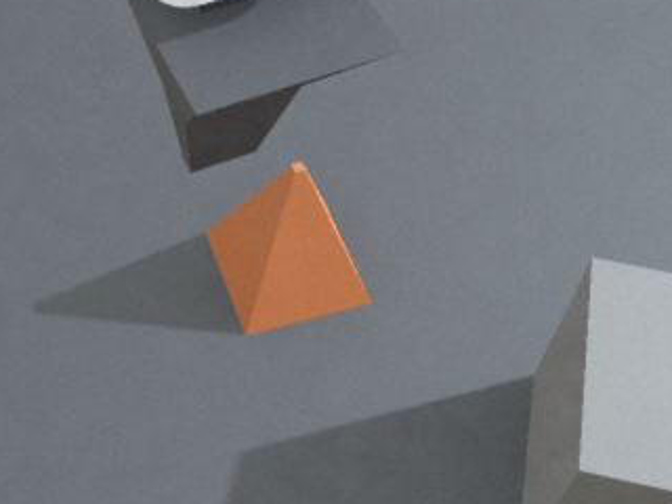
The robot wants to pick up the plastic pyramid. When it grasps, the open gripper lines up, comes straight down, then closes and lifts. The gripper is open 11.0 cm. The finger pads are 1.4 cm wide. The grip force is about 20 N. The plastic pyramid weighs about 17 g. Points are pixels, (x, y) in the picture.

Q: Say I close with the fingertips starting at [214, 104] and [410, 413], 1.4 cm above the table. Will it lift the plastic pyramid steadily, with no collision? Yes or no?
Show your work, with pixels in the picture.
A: Way in: clear.
The fingers overlap it by 2.8 cm from their tips.
Width at the pads: 2.5 cm
Once gripped, the pads press on it about 20° from head-on.
Weight: about 17 g
Center of mass: [289, 241], 0.2 cm horizontally from the middle of where it's gripped
The pads can hold that.
Answer: Yes
